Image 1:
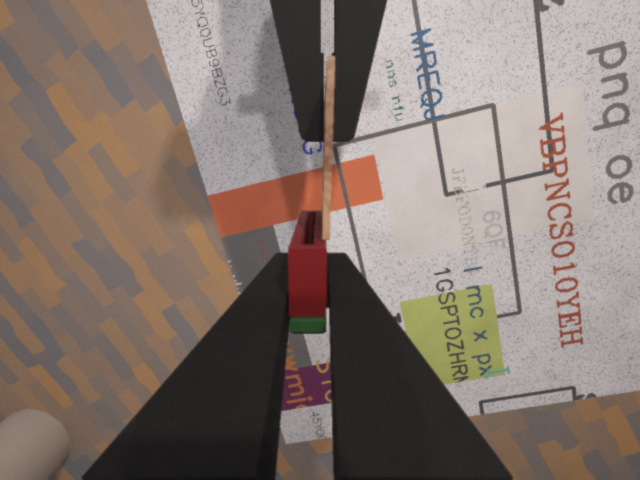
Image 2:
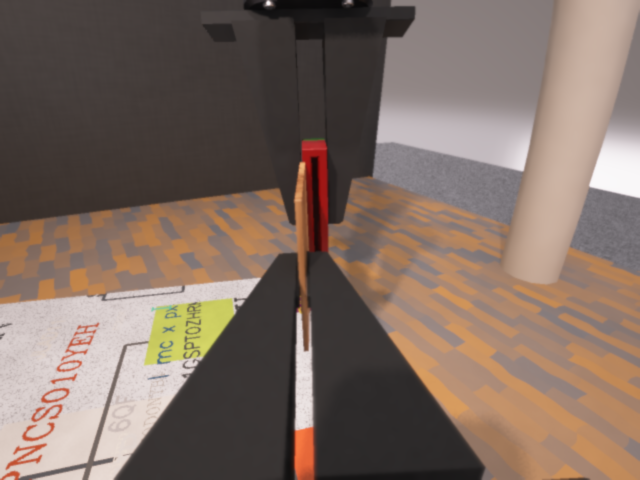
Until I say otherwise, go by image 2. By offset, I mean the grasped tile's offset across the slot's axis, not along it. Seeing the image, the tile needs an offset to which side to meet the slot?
The right
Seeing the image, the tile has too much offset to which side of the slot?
The left
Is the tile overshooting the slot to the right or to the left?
left
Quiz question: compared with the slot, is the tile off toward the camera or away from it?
Away from it
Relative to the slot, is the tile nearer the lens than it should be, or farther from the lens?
Farther
